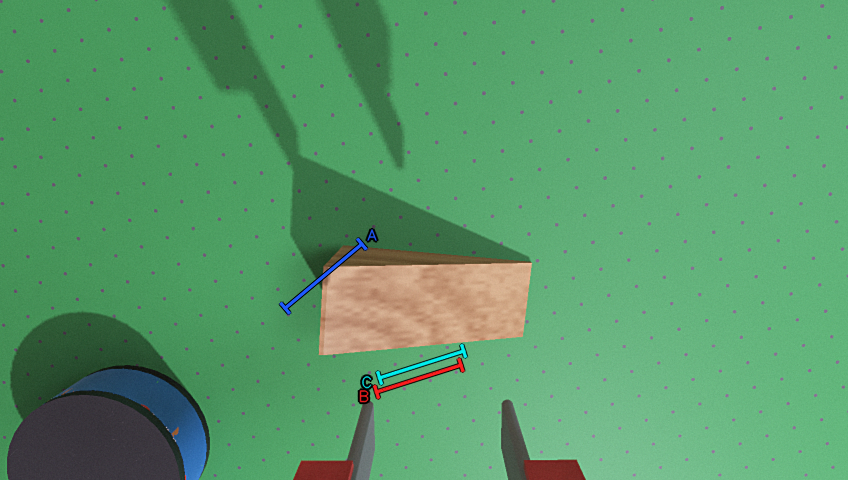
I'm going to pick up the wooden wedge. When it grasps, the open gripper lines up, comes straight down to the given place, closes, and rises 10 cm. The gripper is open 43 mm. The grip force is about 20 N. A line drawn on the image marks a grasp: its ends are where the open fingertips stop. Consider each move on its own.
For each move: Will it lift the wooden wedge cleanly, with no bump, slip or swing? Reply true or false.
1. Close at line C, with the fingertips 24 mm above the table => false
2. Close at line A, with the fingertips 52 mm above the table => false
